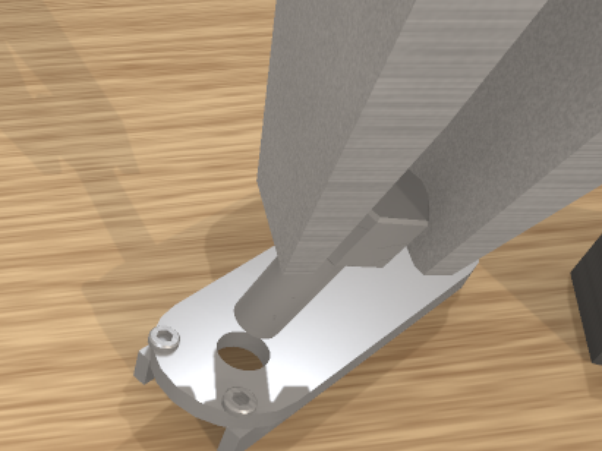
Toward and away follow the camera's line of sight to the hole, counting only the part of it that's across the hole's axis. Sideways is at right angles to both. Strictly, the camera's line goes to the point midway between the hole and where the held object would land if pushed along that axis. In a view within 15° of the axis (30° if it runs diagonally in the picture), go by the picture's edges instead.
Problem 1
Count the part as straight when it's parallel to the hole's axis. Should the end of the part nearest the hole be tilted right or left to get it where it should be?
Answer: right
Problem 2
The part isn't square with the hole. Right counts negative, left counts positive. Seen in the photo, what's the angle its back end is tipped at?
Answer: -16°
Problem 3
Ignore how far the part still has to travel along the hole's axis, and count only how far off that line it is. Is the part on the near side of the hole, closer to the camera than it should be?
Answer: No
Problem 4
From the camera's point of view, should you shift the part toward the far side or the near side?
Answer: The near side
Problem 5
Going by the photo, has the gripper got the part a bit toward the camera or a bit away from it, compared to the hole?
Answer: A bit away from the camera, 2.3 mm.
